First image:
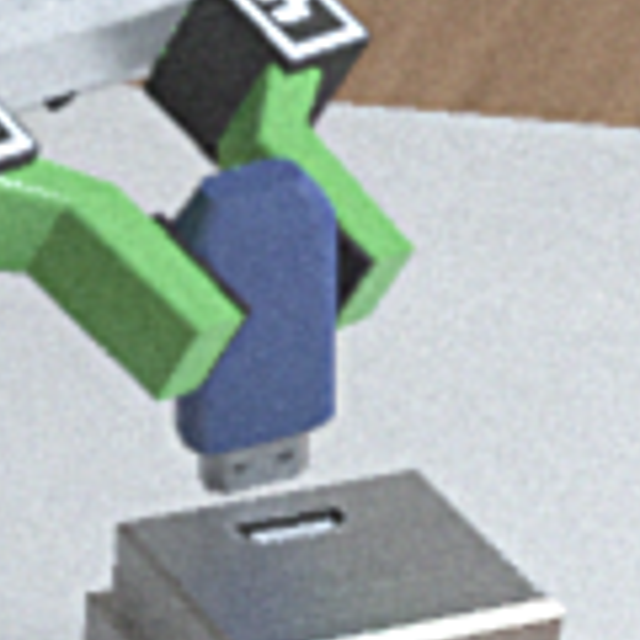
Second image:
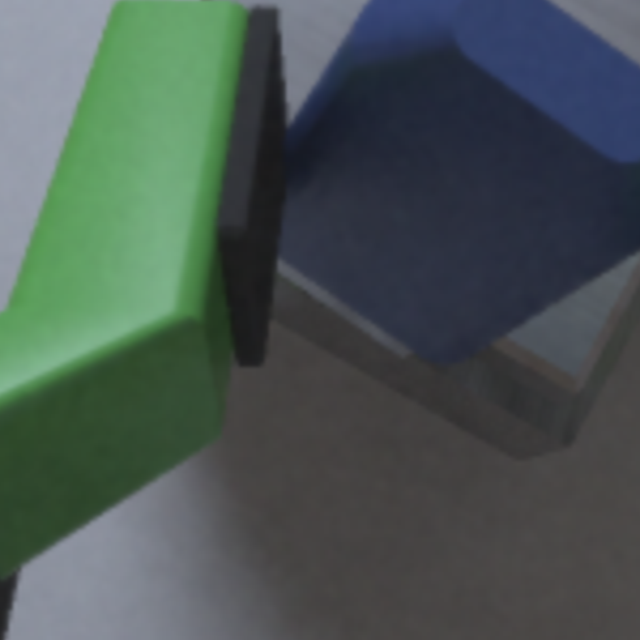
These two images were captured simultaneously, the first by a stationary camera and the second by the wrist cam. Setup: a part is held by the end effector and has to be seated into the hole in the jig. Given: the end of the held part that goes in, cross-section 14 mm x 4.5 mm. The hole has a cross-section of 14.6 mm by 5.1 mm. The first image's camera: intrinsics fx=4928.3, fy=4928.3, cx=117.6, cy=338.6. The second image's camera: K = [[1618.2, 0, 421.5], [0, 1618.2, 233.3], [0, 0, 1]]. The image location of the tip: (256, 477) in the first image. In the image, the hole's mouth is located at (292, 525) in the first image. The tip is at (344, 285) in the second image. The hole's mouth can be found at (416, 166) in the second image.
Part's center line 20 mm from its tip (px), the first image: (254, 355)
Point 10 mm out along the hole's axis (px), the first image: (295, 453)
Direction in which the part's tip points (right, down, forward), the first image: [0.03, 0.77, 0.63]
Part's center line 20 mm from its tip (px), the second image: (414, 215)
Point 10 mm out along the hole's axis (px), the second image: (425, 137)
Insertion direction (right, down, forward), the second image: [-0.07, 0.17, 0.98]
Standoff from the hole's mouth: 1.2 mm
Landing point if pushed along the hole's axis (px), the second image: (343, 287)
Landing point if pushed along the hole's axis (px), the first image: (256, 485)
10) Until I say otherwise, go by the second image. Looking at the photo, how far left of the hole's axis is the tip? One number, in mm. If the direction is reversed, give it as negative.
5.7
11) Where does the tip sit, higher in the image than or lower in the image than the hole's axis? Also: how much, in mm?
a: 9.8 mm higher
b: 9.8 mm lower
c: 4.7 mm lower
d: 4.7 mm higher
b
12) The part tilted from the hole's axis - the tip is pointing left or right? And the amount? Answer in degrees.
12.4 deg left
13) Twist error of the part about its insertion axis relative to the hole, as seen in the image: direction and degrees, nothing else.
clockwise 3.2°
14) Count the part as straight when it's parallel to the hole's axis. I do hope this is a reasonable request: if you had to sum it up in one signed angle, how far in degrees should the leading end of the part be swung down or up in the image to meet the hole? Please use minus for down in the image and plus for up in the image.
+5.6°
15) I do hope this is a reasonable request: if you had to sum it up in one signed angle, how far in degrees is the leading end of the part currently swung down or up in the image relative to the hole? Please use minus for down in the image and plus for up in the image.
-5.6°
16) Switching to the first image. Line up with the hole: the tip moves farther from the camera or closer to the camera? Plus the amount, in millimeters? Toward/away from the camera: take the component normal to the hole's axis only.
10.3 mm closer
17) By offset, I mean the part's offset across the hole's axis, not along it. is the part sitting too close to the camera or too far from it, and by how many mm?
too far from the camera, 10.3 mm
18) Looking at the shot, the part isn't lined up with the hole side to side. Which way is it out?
Left
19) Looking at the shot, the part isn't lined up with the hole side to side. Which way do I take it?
Right
